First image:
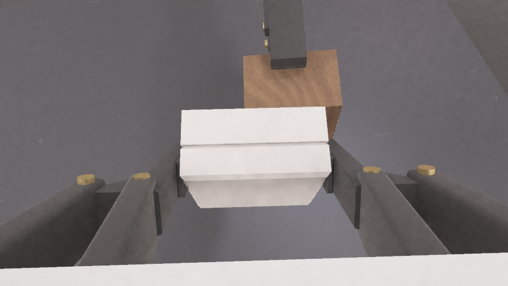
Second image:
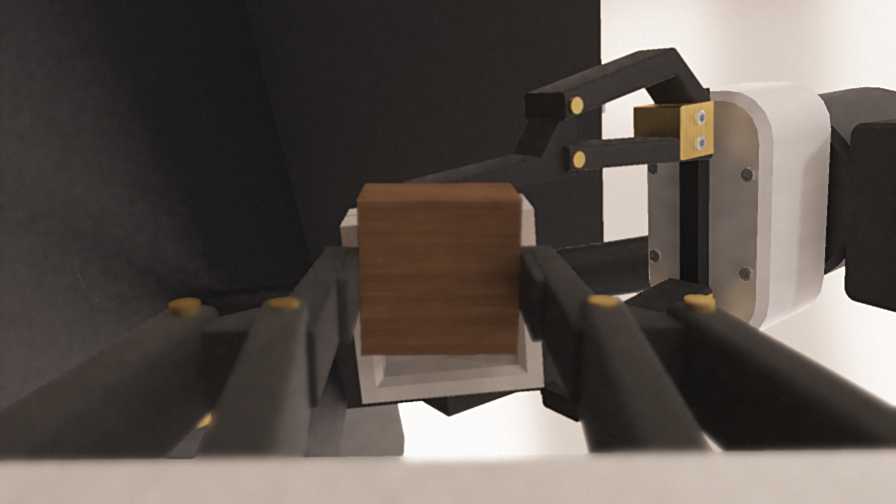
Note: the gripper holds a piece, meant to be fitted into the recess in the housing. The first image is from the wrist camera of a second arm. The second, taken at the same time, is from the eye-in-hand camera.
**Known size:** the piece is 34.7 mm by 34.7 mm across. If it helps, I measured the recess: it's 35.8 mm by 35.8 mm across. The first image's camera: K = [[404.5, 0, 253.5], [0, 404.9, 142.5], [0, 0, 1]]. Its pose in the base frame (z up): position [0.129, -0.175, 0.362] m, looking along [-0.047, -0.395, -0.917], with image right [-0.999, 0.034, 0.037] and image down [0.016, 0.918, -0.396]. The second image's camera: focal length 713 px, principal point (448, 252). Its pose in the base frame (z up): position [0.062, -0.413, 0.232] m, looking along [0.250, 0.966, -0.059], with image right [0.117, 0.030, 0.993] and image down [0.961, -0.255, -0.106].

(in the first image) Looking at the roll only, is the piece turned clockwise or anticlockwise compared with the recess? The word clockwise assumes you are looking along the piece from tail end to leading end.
clockwise
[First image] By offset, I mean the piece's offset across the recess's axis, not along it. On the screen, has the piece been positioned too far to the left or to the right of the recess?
It has been positioned too far to the right.
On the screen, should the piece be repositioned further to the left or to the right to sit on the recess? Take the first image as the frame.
It should be repositioned further to the left.
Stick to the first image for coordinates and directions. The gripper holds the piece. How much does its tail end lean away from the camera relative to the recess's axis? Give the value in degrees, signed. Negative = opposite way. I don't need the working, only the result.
0
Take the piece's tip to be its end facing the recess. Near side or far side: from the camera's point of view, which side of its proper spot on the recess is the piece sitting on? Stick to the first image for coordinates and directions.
Far side
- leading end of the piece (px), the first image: (292, 127)
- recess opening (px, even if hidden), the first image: (253, 134)
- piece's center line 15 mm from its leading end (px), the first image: (290, 92)
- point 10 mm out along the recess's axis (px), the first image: (252, 110)
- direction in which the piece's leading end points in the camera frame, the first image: [0.03, 0.94, -0.34]
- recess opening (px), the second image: (445, 309)
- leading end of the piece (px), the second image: (438, 253)
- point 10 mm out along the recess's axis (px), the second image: (446, 322)
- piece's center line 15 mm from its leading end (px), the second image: (439, 269)
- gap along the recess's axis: 2.8 mm
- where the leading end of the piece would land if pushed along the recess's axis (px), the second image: (438, 250)
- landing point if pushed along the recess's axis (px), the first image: (293, 133)
